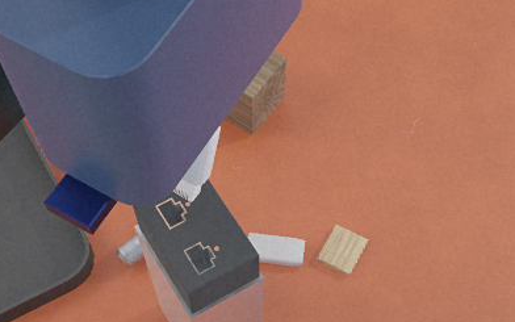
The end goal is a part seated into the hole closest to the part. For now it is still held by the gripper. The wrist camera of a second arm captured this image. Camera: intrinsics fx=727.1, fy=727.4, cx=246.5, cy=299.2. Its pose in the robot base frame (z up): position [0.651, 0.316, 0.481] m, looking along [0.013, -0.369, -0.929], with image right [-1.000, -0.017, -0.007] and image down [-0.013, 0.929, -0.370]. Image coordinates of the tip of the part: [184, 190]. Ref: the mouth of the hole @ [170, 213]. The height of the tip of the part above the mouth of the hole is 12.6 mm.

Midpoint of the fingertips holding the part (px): [189, 156]
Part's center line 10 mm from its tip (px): [186, 176]
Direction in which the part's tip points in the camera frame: [-0.17, 0.44, 0.88]
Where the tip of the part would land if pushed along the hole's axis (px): [186, 205]
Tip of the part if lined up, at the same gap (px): [167, 199]
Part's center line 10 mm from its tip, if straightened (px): [182, 178]

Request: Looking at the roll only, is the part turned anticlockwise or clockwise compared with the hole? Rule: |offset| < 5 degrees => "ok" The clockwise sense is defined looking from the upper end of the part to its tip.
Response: Anticlockwise

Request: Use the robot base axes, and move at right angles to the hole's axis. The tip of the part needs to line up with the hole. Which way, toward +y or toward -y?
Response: +y

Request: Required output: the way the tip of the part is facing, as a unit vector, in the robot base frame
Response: [0.18, 0.09, -0.98]

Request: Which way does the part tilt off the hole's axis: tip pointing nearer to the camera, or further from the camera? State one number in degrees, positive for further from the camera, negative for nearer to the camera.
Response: -3

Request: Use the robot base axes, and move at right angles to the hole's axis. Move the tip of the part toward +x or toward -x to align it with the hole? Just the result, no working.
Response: +x

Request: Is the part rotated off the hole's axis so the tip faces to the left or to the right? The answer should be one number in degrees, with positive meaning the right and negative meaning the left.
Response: -11

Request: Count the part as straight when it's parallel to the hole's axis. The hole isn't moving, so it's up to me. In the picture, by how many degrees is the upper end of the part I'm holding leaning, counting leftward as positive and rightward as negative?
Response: -11°

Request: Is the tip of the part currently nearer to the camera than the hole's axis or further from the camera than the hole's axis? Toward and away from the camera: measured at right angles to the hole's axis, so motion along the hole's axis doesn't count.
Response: Further

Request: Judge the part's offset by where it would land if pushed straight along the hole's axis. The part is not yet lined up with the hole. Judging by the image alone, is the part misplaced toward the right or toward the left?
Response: Toward the right

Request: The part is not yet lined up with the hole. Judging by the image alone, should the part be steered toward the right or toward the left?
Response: Toward the left
